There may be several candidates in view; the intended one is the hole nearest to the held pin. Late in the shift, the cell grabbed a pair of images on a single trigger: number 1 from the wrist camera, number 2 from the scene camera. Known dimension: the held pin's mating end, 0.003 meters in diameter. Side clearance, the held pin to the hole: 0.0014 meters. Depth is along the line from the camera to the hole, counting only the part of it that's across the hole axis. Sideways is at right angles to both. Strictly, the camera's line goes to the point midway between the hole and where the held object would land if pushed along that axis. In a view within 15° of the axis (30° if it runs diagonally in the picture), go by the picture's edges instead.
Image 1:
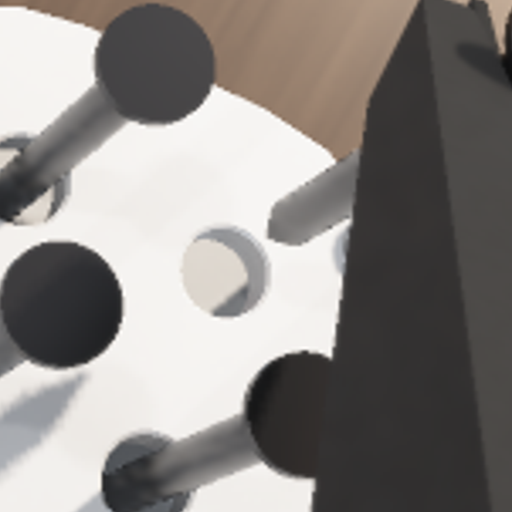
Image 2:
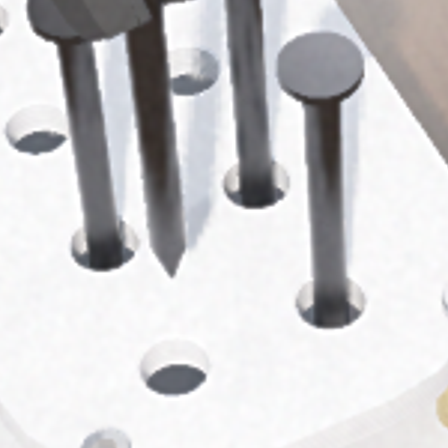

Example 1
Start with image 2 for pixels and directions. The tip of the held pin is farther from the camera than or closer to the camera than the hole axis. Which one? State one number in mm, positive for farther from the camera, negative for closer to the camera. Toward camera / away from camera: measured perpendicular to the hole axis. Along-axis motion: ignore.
0.5
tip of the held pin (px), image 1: (269,236)
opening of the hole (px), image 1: (224,272)
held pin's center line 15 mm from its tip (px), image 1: (354,183)
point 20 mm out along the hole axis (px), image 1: (331,208)
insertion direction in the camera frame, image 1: [-0.28, 0.34, 0.90]
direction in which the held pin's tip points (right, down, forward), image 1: [-0.27, 0.34, 0.90]
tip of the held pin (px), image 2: (172,277)
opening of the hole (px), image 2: (174,365)
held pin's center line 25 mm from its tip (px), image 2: (149,68)
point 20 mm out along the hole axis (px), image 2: (156,214)
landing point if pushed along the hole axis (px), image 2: (181,359)
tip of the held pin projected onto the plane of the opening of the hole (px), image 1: (212,270)
